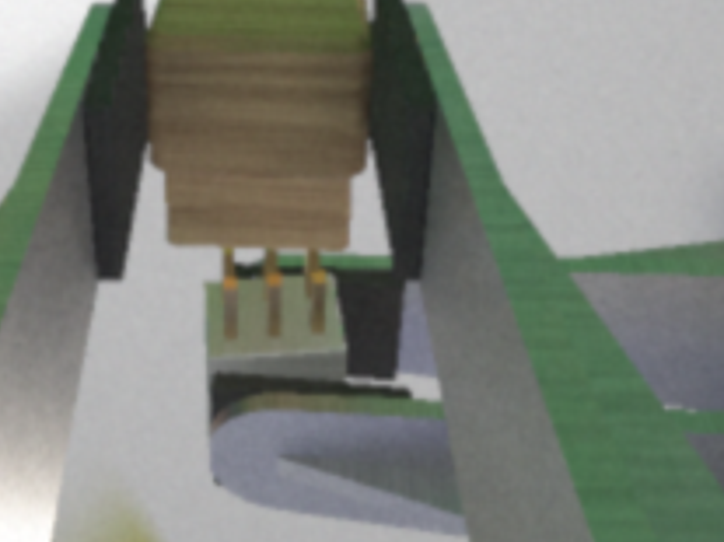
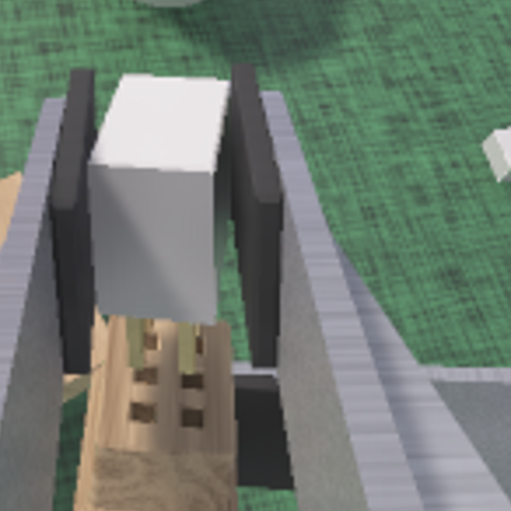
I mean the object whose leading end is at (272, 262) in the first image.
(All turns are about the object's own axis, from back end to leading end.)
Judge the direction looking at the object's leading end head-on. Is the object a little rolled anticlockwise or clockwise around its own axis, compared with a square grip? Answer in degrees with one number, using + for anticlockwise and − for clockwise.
+10
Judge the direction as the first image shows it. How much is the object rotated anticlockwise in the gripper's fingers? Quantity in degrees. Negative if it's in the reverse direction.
+10
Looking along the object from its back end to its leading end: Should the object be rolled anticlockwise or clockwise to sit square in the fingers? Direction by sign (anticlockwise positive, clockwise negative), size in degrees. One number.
+10
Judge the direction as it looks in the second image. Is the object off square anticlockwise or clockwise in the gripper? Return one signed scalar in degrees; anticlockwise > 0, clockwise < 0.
-10
